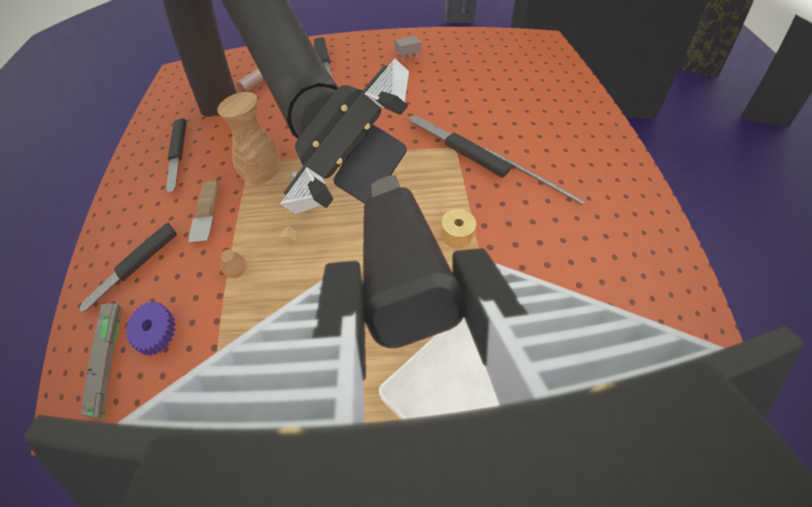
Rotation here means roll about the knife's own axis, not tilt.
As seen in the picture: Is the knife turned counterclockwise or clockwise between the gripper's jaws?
counterclockwise
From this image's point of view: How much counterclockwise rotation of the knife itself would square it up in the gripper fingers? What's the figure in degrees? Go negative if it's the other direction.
-16
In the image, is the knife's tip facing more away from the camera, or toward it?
away
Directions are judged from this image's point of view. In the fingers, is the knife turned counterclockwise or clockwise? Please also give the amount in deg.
16° counterclockwise
